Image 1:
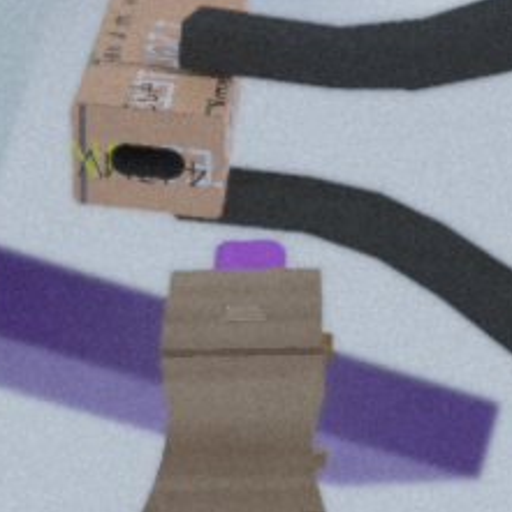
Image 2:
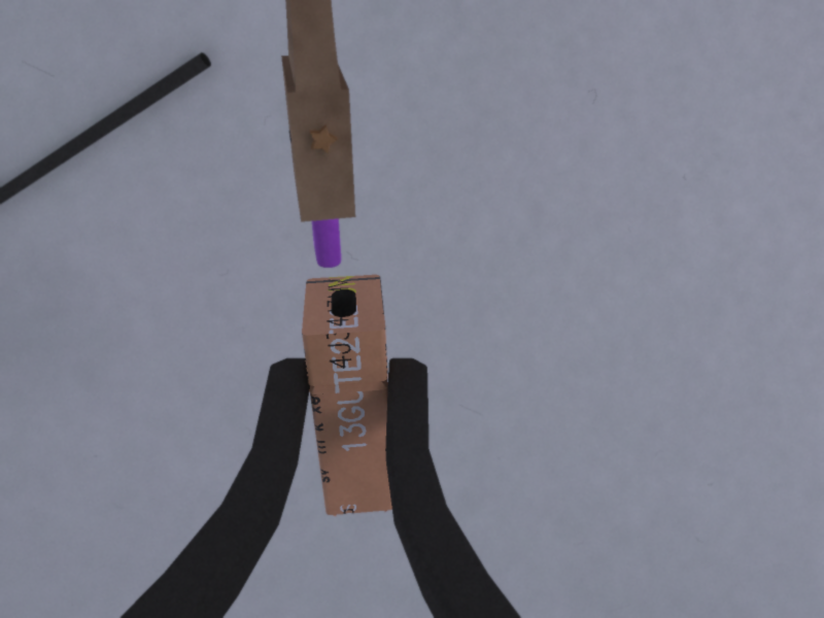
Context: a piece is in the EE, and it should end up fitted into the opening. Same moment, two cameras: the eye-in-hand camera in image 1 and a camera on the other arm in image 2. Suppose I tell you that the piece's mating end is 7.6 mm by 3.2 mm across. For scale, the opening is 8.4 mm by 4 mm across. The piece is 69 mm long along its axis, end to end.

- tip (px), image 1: (250, 252)
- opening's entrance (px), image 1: (147, 161)
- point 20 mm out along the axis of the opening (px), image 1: (123, 254)
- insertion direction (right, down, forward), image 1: [0.00, -0.66, 0.75]
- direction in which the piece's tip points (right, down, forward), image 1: [-0.04, -0.65, 0.76]
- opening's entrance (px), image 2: (343, 302)
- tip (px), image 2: (327, 253)
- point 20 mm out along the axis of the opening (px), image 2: (333, 183)
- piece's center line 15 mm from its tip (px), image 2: (318, 141)
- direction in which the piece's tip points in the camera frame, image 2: [-0.01, 0.82, 0.58]
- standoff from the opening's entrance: 15.3 mm
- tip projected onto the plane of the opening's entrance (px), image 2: (337, 349)
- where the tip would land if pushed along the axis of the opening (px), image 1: (259, 181)
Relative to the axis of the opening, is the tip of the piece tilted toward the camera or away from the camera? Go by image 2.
away
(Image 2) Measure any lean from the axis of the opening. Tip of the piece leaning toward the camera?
No
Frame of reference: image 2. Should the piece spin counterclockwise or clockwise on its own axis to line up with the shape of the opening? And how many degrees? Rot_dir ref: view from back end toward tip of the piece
clockwise, 6.4°
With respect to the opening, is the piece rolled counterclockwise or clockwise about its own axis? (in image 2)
counterclockwise
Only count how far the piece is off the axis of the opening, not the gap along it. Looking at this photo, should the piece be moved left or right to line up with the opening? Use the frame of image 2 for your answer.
It should be moved right.
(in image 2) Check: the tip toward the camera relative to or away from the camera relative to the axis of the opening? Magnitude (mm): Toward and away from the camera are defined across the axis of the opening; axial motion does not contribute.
toward, 12.4 mm
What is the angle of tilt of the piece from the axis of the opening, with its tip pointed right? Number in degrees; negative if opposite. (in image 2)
-0.9
